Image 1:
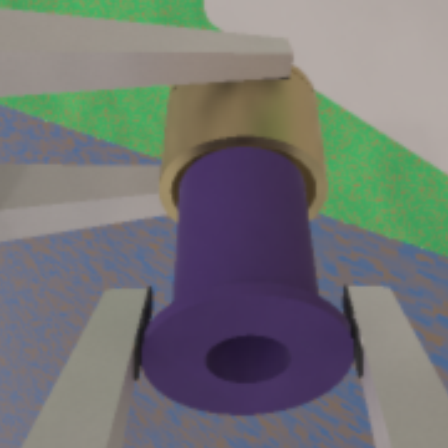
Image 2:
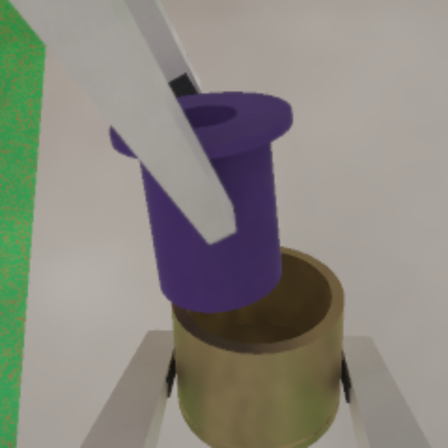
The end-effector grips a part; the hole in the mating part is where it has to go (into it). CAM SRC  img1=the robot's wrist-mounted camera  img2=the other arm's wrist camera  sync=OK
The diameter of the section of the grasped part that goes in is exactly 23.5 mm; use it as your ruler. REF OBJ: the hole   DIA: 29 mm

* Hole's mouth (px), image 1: [243, 192]
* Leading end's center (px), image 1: [242, 192]
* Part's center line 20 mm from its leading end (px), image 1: [245, 289]
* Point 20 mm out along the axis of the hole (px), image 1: [245, 288]
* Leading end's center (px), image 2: [220, 271]
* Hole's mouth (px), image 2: [257, 290]
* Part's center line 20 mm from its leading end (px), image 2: [208, 176]
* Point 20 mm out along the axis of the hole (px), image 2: [256, 198]
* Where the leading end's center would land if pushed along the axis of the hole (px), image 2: [221, 294]
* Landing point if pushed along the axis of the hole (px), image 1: [242, 170]

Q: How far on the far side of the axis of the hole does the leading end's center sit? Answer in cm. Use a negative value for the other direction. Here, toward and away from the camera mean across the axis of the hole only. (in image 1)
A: -0.70

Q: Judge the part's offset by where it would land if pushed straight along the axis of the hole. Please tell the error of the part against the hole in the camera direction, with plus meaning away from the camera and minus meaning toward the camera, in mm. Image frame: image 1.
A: -7.0 mm

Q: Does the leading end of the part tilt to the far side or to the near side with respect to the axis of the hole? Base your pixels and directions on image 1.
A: Far side

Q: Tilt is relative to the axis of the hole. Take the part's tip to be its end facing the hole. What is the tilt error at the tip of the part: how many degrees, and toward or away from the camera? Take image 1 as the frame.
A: 4.3° away from the camera
